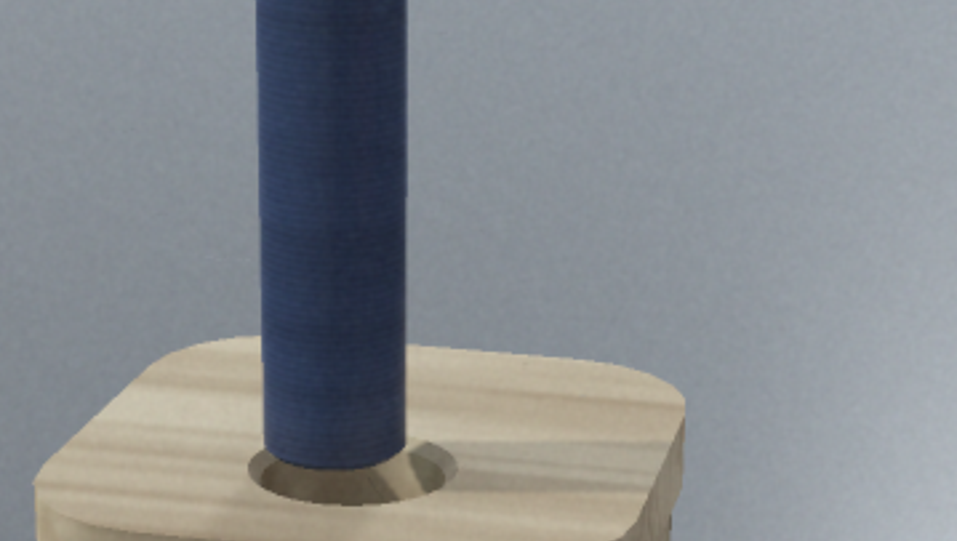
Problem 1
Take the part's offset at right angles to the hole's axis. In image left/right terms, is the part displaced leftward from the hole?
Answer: Yes
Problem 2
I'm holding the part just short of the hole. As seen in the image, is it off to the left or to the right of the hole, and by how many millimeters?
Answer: To the left, 1.4 mm
